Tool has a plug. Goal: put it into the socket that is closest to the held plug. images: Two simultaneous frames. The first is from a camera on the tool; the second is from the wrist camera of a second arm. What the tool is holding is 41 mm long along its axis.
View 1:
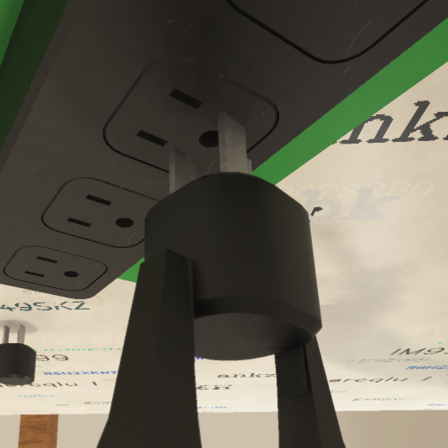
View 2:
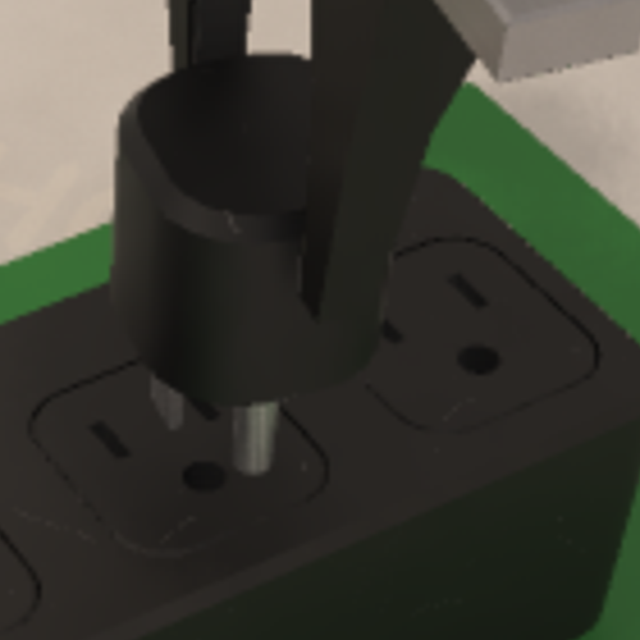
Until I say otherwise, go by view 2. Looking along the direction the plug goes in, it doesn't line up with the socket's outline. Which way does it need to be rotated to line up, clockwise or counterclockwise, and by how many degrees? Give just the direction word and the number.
counterclockwise 12
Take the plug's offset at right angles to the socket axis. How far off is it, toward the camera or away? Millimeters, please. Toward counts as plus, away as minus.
+2.4 mm
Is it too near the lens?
Yes
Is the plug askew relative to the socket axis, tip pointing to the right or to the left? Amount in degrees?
0 degrees
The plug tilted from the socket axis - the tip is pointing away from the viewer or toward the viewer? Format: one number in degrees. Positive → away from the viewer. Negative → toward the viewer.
0
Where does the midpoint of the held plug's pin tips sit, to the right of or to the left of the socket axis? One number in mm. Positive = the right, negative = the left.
6.2
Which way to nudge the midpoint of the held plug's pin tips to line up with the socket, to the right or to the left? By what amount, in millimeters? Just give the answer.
6.2 mm left
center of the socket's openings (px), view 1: (188,129)
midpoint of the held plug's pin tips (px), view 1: (222,149)
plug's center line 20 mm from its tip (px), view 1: (227,235)
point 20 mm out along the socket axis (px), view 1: (191,212)
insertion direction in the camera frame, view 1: [0.00, -0.95, 0.32]
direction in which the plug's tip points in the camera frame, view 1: [0.00, -0.95, 0.32]
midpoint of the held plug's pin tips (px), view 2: (232,429)
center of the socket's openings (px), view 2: (177,446)
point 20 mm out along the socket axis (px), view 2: (187,315)
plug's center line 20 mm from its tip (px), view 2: (245,293)
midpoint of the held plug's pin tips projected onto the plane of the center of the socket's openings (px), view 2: (228,463)
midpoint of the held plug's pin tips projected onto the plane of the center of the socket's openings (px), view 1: (220,128)
